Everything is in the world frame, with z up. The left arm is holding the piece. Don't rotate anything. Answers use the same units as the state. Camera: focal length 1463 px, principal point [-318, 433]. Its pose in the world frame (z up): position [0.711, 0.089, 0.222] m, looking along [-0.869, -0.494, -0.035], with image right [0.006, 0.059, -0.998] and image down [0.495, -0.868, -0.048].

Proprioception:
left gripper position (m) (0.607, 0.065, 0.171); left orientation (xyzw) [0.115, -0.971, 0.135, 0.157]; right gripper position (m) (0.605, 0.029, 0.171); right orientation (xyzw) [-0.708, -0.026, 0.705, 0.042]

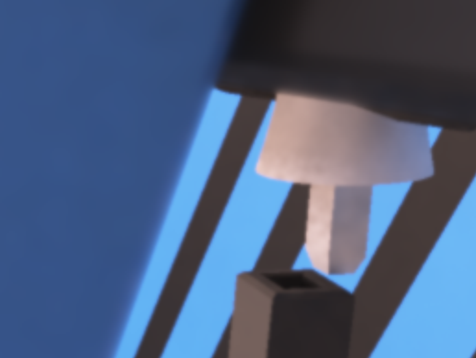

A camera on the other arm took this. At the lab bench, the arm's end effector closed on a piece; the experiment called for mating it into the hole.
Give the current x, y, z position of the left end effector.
(0.607, 0.065, 0.171)
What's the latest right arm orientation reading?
[-0.708, -0.026, 0.705, 0.042]
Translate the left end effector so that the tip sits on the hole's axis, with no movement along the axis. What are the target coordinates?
(0.607, 0.065, 0.174)
